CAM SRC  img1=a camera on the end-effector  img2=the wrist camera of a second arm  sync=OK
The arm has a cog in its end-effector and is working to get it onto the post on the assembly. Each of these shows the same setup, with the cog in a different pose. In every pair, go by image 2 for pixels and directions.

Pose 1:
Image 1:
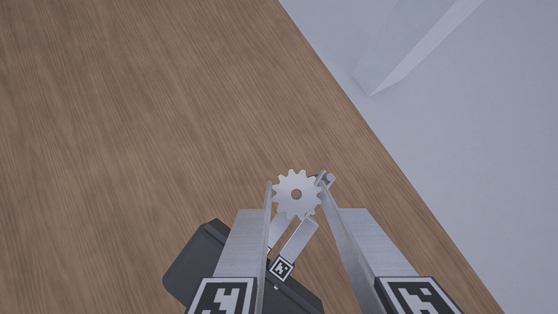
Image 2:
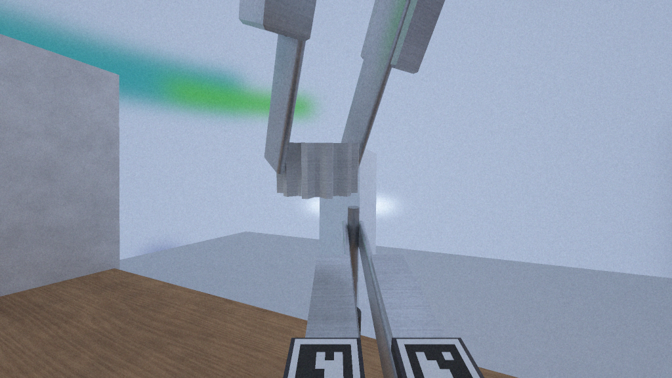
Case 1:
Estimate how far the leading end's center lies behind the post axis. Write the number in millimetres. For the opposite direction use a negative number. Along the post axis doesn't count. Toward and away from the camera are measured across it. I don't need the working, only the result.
-29.6

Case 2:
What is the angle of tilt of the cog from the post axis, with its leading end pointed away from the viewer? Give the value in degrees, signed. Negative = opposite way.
0

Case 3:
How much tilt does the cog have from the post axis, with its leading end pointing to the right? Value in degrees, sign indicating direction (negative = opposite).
0

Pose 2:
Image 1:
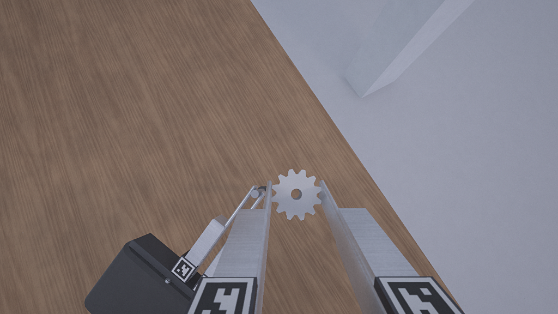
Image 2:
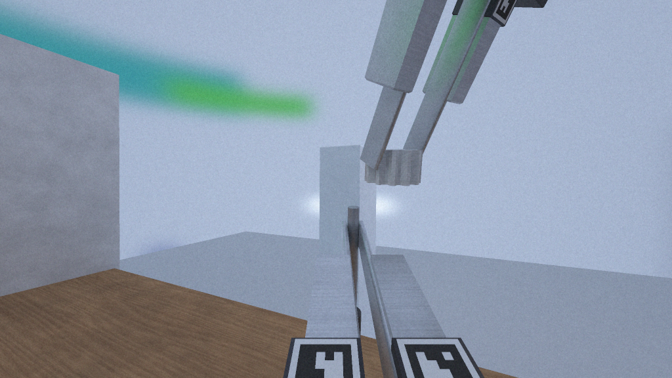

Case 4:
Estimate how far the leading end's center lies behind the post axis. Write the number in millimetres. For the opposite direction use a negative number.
24.1

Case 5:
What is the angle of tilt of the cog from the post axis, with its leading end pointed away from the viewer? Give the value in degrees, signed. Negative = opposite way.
0

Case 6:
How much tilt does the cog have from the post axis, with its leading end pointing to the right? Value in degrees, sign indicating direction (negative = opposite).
0

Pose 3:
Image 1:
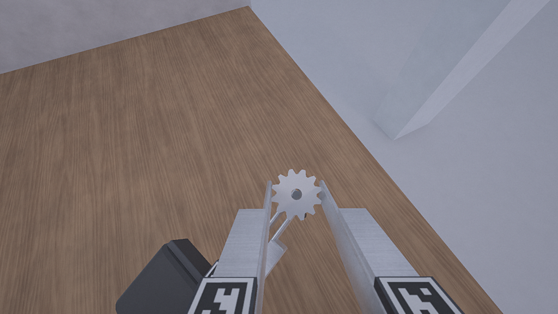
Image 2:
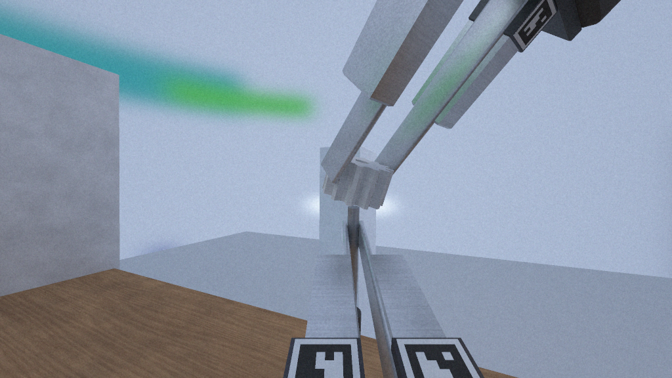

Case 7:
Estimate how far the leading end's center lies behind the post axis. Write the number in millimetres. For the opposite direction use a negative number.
-0.7

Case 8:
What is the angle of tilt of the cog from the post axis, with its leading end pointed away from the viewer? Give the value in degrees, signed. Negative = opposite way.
5

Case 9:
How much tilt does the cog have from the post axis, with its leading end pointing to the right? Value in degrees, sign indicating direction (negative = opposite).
-14

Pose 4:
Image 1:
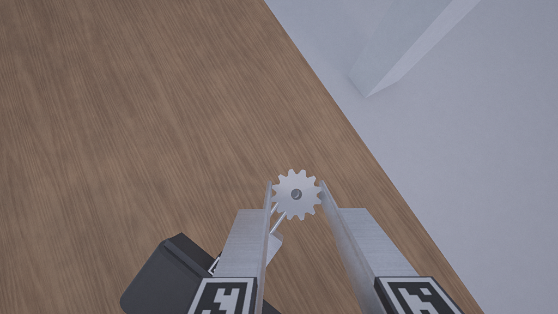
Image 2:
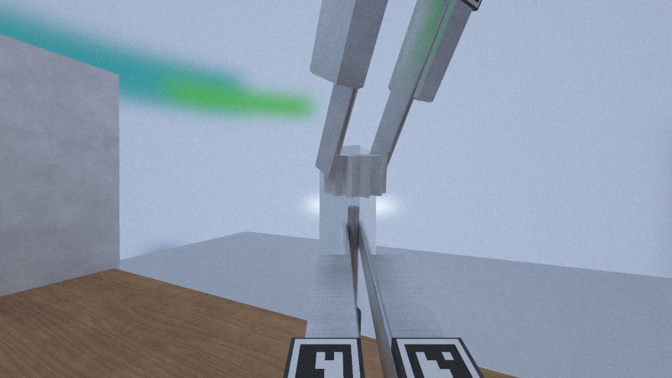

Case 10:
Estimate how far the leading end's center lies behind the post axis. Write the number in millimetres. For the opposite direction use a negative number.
0.0

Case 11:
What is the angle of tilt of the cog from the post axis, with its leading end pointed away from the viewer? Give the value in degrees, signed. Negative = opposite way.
0

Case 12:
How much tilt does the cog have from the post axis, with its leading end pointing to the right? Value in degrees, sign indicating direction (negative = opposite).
0
